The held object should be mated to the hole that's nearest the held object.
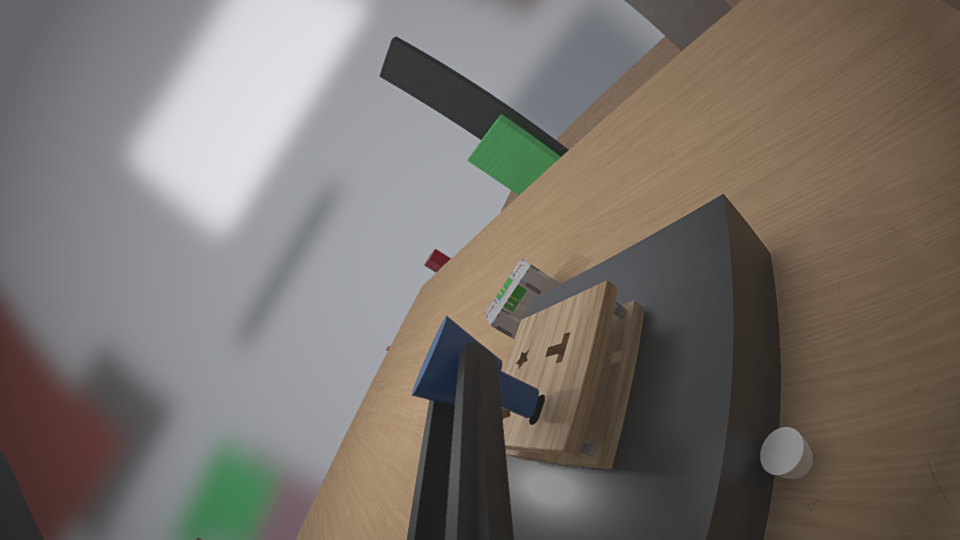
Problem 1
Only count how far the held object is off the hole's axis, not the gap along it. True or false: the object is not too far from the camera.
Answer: True

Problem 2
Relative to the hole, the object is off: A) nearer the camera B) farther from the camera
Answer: A

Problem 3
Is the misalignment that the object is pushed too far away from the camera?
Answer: No

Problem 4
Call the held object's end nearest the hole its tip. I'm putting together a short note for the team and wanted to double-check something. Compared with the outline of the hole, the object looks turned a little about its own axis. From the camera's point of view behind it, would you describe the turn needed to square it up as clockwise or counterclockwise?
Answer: Clockwise

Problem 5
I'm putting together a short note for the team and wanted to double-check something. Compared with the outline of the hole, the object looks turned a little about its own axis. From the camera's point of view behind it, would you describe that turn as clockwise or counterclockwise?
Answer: Counterclockwise

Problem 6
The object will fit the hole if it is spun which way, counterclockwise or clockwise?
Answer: clockwise

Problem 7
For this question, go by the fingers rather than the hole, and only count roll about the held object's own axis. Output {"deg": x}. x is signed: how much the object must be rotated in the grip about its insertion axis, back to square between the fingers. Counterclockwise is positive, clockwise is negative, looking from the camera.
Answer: {"deg": 29.3}

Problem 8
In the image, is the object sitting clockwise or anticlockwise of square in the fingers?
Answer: clockwise

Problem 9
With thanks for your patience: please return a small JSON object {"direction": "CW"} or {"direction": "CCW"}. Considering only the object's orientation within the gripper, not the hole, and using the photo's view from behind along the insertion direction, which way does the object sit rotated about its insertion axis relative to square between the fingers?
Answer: {"direction": "CW"}

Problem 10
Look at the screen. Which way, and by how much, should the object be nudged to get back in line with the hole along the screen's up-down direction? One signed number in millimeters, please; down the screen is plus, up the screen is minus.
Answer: +1 mm

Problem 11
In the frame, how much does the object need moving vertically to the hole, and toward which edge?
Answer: 1 mm, toward the bottom edge

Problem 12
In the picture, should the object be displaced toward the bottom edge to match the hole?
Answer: Yes

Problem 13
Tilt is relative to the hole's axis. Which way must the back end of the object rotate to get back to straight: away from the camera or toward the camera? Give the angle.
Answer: Toward the camera, 3.9°
